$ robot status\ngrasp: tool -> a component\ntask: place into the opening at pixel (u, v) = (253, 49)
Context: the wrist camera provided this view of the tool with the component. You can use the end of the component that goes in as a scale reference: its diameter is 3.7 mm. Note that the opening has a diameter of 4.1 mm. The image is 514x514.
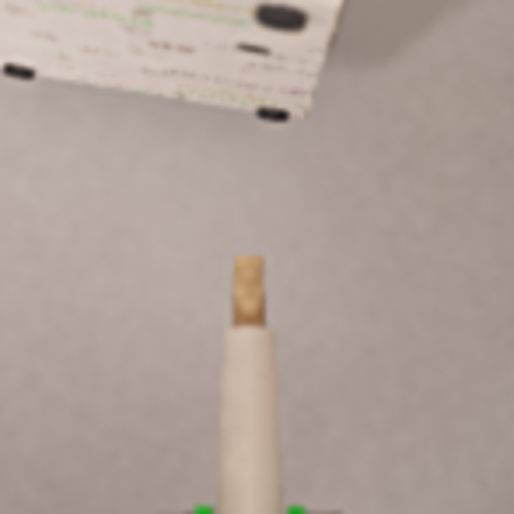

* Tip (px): (249, 257)
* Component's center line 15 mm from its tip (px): (249, 389)
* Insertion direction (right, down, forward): [0.17, -0.97, 0.19]
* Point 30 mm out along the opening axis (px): (209, 303)
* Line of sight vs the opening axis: 77.9 degrees
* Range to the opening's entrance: 12.1 cm
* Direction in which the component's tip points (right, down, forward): [0.00, -0.93, 0.38]
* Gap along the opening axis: 24 mm
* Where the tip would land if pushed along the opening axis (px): (282, 60)

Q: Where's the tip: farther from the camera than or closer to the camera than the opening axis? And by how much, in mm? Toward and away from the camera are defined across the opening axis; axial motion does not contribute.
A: 4 mm farther

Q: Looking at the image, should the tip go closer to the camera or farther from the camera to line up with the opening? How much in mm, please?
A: 4 mm closer

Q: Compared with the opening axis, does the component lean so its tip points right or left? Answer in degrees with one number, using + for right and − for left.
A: -9.5

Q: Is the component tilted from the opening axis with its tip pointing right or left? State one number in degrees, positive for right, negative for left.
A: -9.5

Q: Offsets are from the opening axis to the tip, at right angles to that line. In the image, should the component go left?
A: Yes

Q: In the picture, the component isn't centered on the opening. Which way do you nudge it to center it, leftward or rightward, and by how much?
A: Leftward, 4 mm

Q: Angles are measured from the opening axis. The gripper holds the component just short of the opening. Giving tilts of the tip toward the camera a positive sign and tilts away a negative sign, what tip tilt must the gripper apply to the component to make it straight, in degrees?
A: +11.5°
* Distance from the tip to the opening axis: 5 mm
